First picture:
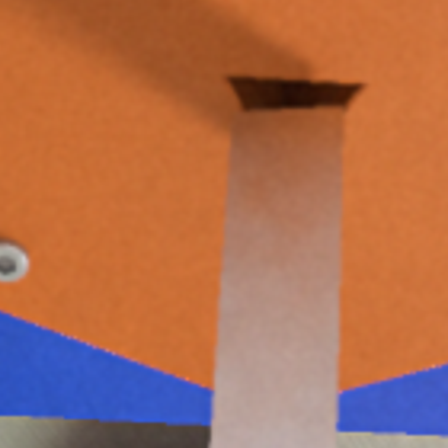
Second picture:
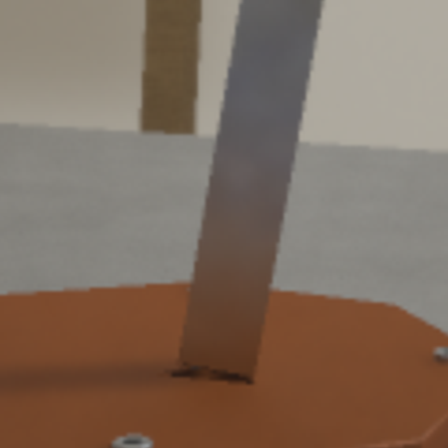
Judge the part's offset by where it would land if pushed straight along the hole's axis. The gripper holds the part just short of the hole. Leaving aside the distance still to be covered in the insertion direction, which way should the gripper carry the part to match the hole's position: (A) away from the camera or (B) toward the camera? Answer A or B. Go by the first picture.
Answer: B

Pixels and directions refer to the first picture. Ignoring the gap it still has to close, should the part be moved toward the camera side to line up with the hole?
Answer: Yes

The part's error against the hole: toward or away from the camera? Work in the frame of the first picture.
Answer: Away

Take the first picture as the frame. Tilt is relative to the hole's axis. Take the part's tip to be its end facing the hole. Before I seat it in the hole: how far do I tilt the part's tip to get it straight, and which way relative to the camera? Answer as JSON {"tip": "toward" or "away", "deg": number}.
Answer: {"tip": "away", "deg": 12.2}

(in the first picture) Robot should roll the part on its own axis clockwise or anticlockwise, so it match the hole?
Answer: clockwise

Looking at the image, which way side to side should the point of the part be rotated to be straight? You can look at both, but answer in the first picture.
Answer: Left

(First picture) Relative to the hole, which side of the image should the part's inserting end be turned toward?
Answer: Left
